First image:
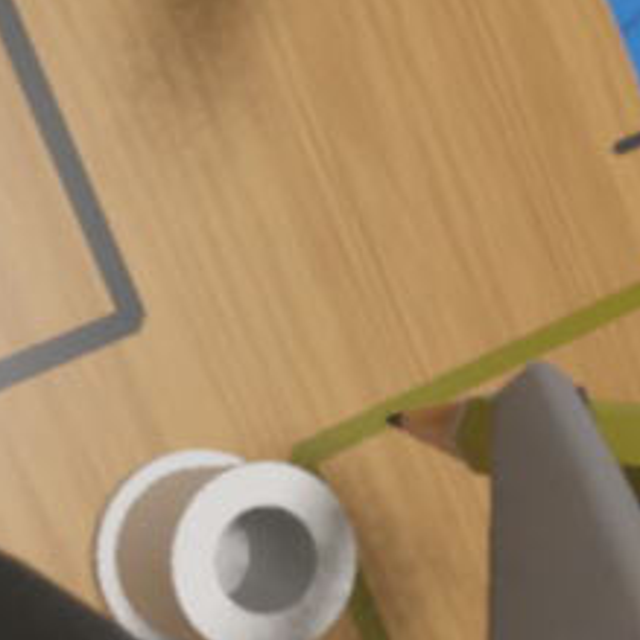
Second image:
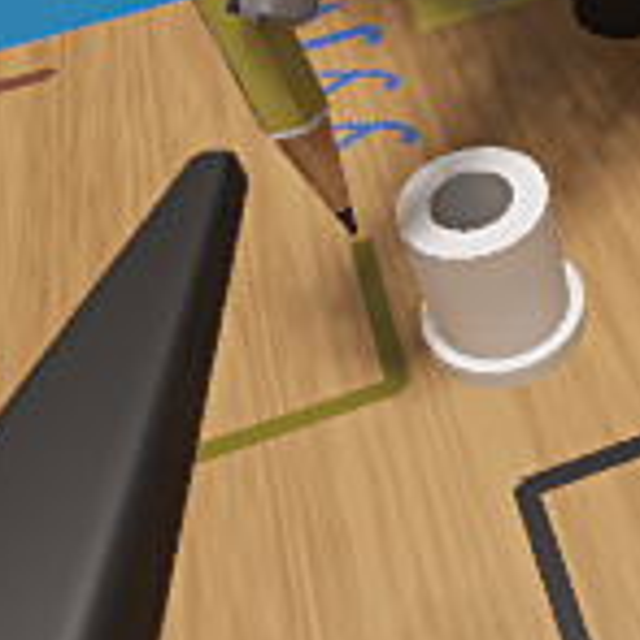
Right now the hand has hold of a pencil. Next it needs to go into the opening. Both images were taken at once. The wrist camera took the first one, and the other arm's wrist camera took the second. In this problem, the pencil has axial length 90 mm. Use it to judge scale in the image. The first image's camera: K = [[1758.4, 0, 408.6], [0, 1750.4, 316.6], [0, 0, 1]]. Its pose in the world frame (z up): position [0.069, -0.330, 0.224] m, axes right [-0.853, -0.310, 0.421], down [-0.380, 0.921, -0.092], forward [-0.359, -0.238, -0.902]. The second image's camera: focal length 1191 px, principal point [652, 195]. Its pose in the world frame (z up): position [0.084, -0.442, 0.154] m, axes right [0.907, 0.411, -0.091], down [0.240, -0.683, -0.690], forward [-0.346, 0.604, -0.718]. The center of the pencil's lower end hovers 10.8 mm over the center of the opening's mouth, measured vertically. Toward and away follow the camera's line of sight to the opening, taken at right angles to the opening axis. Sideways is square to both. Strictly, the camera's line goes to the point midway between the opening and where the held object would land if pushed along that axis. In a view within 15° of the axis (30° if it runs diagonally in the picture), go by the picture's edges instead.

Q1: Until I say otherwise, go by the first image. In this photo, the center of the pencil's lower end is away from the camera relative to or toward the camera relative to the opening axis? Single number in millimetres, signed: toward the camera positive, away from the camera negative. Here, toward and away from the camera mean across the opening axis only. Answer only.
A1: -10.8

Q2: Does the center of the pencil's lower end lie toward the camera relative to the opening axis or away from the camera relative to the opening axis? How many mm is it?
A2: Away, 10.8 mm

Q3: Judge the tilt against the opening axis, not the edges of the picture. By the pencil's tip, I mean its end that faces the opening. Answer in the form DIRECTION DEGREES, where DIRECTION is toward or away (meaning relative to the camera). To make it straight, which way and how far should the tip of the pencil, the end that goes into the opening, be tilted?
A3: away 8

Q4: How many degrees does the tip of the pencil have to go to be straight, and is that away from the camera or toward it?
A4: 8°, away from the camera

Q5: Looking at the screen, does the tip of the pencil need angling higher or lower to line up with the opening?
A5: Lower

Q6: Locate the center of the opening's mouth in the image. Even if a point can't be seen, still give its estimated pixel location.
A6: [266, 559]

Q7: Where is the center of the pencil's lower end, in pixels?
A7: [388, 419]

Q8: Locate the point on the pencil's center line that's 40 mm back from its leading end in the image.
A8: [610, 447]

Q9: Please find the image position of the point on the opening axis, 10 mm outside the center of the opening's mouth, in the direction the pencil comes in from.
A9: [297, 562]

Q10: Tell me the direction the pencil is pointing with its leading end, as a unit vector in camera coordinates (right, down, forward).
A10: [-0.54, -0.02, 0.84]

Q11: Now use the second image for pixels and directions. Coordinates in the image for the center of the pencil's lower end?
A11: [354, 232]

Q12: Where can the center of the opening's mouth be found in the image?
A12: [471, 200]

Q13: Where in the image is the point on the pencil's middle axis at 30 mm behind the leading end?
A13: [259, 45]

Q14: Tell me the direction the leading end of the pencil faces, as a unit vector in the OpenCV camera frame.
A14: [0.21, 0.75, 0.62]

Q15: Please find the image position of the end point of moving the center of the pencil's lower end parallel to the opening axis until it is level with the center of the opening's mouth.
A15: [375, 284]

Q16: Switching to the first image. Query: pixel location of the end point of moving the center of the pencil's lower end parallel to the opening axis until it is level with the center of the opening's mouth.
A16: [351, 423]

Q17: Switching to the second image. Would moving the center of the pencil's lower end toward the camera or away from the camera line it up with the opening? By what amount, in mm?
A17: Away, 9.9 mm

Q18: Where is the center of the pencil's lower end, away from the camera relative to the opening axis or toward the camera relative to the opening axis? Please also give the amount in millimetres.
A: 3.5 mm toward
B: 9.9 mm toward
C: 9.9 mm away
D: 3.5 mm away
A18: B
